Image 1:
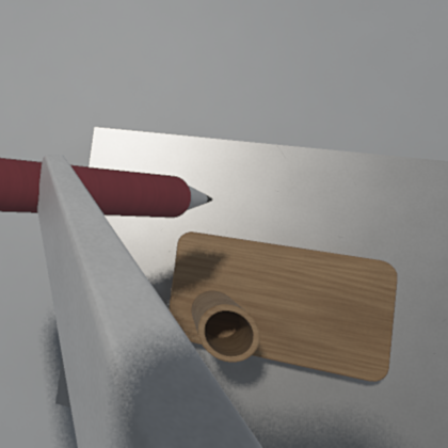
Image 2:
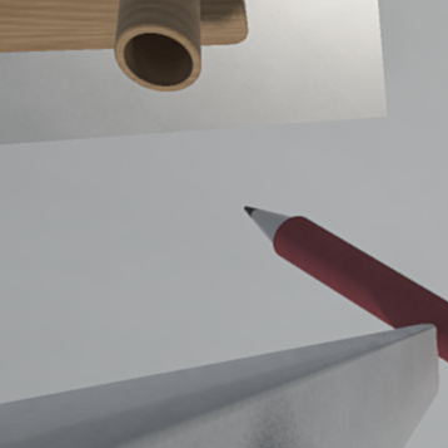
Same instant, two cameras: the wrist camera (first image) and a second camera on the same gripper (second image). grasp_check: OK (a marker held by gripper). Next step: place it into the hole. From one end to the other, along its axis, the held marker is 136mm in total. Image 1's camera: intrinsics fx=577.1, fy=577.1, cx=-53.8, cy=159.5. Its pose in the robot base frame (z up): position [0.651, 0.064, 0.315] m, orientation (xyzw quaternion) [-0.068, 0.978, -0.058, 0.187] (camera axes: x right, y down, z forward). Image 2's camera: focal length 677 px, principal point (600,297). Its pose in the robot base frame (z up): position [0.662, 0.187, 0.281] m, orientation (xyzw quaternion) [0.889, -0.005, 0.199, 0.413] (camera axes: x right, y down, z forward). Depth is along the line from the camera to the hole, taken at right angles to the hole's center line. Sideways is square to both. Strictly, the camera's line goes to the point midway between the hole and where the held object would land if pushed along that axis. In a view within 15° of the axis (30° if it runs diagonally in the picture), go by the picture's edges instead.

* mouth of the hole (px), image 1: (228,333)
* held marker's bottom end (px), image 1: (210,199)
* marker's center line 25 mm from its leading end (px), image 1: (161,196)
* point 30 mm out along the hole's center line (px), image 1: (238,348)
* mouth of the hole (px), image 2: (159,60)
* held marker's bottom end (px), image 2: (245,208)
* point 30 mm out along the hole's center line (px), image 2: (156,134)
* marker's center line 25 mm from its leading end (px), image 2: (305,244)
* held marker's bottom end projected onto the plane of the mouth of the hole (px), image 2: (244,187)
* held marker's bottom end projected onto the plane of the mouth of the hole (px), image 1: (209,201)

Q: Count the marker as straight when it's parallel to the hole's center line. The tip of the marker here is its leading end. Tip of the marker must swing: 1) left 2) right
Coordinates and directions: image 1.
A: 1

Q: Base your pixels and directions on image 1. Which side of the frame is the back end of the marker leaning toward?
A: Left

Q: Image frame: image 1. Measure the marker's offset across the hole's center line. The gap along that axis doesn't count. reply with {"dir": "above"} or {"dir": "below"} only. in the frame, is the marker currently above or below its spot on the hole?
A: {"dir": "above"}

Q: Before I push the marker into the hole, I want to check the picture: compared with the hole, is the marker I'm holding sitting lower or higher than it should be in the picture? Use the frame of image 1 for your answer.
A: higher

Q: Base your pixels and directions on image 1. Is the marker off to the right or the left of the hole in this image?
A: The left

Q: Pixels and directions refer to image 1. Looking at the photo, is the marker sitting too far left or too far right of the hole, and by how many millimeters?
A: Too far left, 3 mm

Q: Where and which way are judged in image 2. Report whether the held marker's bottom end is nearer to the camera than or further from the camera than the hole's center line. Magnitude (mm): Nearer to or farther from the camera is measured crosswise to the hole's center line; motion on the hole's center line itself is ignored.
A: 38 mm further

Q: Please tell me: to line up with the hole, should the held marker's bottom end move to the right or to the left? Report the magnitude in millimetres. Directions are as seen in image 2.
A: 18 mm left

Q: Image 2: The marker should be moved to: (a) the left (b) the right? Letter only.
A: a

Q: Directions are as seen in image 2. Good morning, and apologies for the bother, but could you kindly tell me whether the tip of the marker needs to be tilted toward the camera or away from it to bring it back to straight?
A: Toward

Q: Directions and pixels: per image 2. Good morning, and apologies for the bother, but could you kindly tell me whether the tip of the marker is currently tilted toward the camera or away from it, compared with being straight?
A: Away
